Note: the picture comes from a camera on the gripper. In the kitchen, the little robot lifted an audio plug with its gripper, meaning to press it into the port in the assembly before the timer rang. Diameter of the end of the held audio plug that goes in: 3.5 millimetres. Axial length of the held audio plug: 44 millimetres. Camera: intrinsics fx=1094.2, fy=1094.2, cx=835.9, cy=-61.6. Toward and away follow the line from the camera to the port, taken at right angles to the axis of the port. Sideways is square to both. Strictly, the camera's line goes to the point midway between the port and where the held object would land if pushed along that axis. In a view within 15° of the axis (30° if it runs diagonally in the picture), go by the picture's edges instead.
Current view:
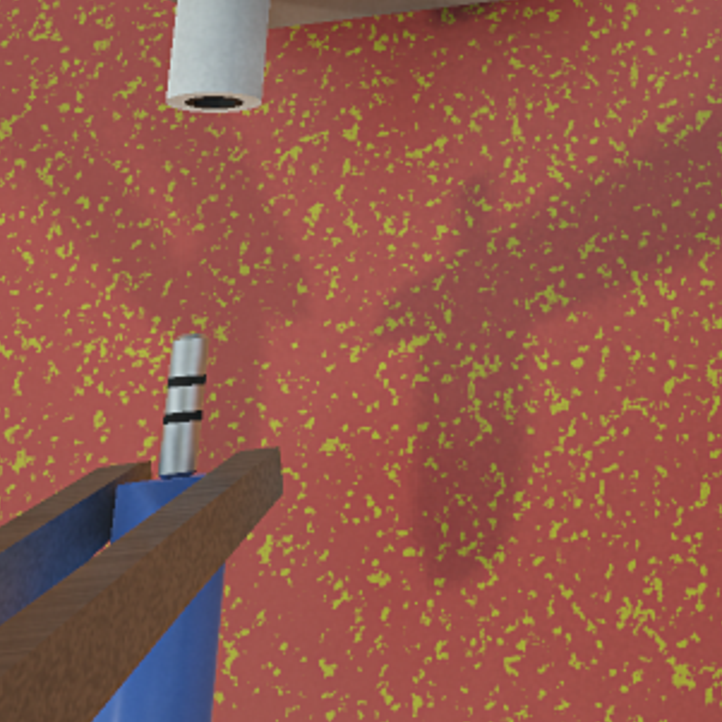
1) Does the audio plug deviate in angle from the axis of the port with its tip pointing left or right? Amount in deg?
0°
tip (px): [191, 334]
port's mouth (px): [214, 102]
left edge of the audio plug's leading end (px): [178, 335]
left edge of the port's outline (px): [193, 102]
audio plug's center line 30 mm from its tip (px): [158, 658]
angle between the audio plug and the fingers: 70°
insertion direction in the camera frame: [-0.11, -0.93, 0.36]
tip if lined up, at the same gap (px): [192, 334]
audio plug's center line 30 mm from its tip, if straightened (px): [160, 657]
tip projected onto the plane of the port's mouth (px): [214, 102]
